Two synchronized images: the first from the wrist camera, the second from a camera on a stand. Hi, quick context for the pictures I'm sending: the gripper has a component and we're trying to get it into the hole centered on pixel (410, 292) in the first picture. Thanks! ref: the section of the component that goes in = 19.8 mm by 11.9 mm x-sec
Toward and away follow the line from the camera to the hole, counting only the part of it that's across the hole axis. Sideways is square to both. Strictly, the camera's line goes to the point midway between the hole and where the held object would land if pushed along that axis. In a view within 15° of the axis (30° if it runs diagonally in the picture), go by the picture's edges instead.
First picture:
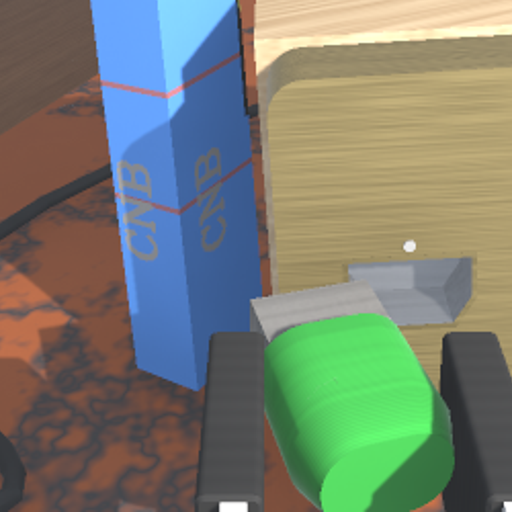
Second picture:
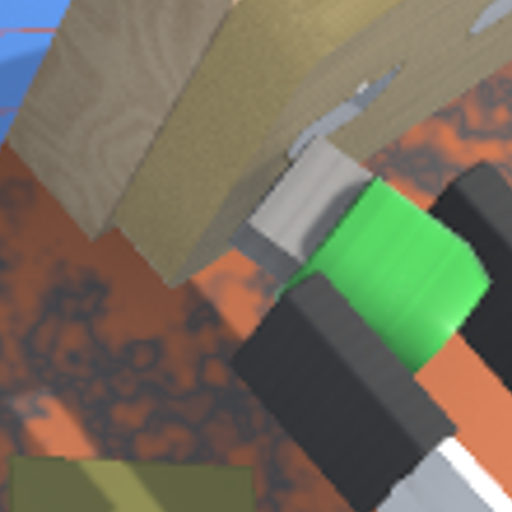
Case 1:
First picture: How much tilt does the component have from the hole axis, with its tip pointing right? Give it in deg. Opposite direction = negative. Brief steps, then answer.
Tip at (307, 318)
30 mm back along its center line: (376, 454)
If it were straight, that would be at (315, 450)
The difference has a component of 58.8 px right
At about 7.3 px/mm, that's 58.8 / 7.3 = 8.1 mm
Its back end leans asin(8.1 / 30) = 16° that way, so its tip points left
=> -16
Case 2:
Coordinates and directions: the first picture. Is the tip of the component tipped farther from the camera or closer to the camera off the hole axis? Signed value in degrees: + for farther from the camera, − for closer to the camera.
-6
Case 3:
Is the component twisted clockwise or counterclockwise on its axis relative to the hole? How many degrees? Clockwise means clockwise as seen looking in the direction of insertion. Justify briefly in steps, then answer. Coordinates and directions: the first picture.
Across its tip, its midline runs from (249, 329) to (363, 307)
Matched to the hole, that would run from (249, 332) to (363, 304)
So it's rolled about 4° clockwise
=> clockwise, 4°
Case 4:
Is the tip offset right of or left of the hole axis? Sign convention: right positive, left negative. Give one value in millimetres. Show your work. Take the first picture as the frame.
Tip at (307, 318), hole at (410, 292)
Gap along the axis ≈ 3.5 mm
Pushed straight in, it lands at (306, 305)
Its miss has a component of 104.4 px left
Scale that way ≈ 5.97 px/mm
Offset = 104.4 / 5.97 = 17.5 mm
=> -17.5
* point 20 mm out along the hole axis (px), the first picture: (428, 370)
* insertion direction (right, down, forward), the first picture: [0.00, -0.32, 0.95]
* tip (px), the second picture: (265, 194)
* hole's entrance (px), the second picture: (340, 115)
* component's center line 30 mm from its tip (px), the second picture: (425, 312)
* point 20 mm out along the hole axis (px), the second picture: (426, 211)
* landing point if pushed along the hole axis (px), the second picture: (251, 178)
